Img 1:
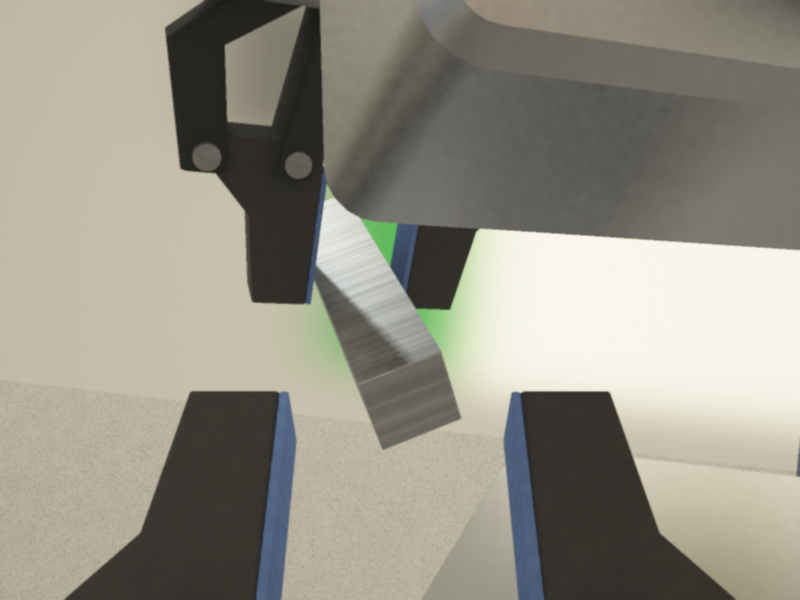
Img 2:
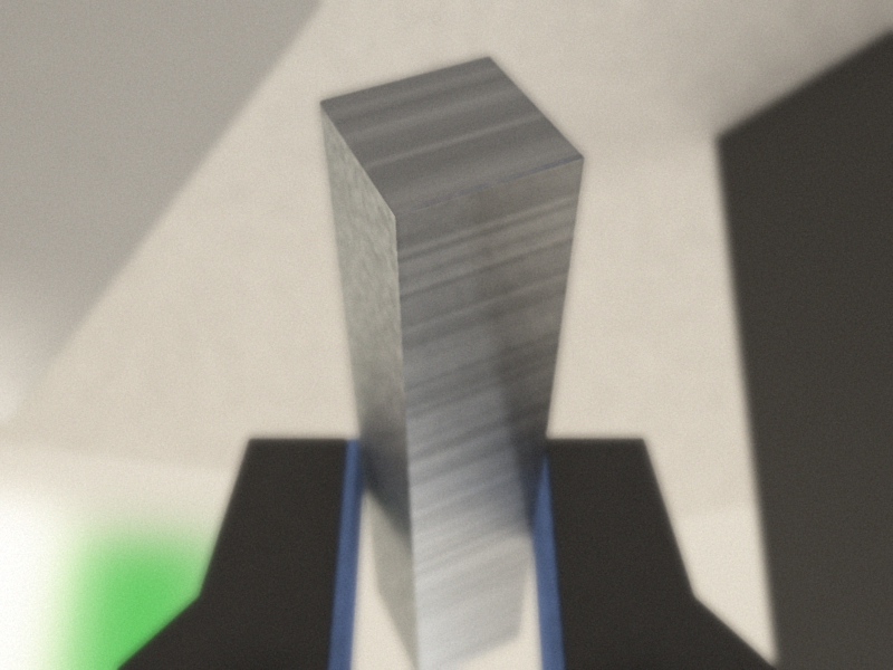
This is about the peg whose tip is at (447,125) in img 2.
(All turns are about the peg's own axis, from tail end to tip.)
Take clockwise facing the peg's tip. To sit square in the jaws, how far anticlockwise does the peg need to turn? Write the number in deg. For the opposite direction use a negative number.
-26
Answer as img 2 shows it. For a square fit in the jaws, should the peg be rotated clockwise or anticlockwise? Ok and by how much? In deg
26° clockwise
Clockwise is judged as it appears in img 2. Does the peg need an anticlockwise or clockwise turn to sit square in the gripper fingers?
Clockwise
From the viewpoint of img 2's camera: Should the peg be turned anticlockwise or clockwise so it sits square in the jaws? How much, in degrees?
26° clockwise
